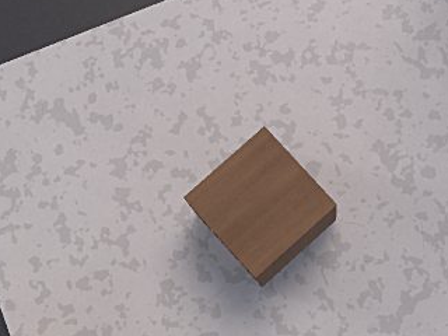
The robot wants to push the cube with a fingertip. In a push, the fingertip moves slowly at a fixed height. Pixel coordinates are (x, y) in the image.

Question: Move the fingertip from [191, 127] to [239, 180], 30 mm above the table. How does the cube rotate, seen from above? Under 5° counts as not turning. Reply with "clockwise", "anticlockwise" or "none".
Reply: none
